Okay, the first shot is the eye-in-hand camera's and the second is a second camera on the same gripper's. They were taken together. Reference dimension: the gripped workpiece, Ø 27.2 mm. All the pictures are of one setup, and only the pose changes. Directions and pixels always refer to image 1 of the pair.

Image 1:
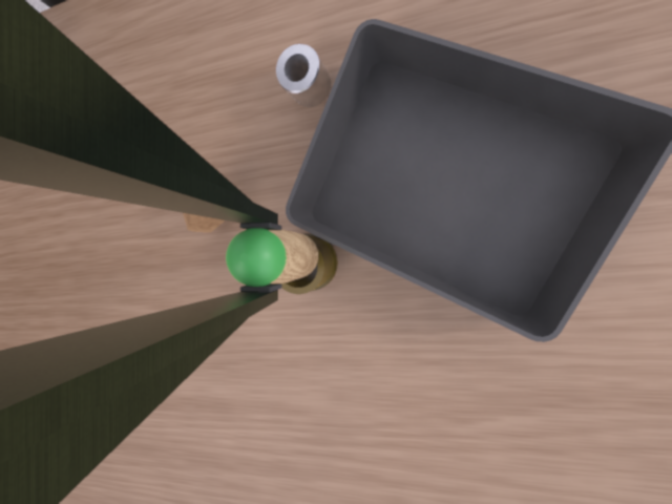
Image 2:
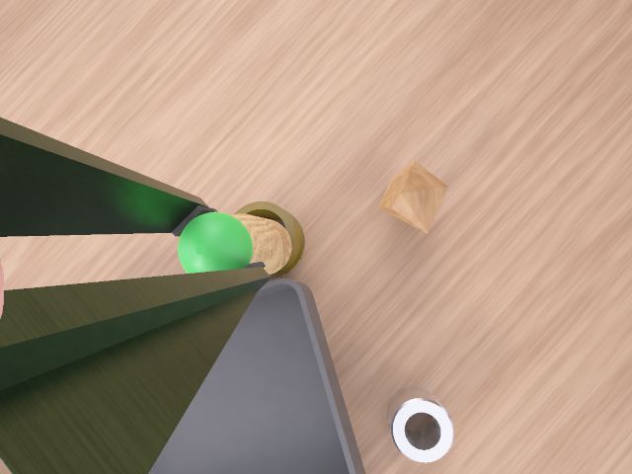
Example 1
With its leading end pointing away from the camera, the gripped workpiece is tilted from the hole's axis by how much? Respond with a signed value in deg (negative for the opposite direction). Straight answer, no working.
8
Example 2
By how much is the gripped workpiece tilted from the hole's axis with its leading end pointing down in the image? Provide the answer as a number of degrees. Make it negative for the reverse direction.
3
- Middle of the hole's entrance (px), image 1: (296, 266)

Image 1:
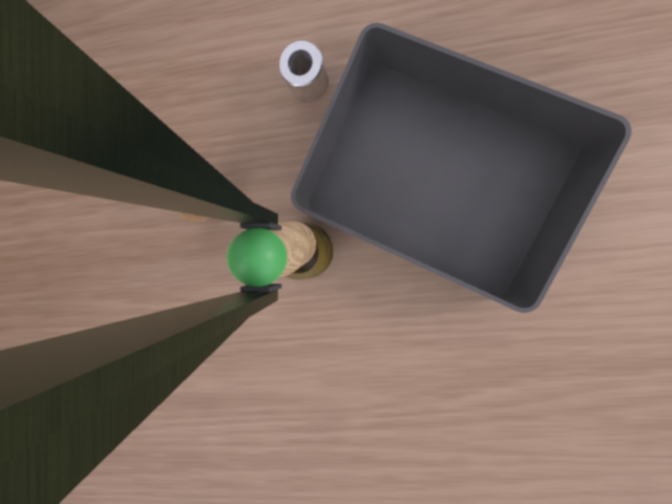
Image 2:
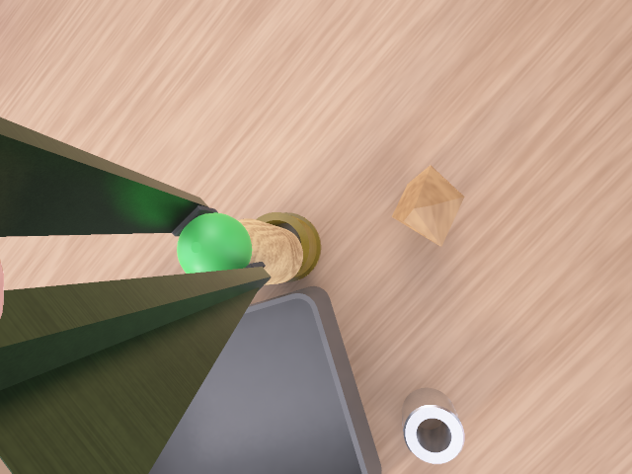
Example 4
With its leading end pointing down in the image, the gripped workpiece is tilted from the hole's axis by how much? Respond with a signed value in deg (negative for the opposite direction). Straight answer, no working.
-4
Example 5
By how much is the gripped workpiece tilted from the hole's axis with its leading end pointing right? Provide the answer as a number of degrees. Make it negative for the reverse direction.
-1
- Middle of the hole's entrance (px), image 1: (297, 252)
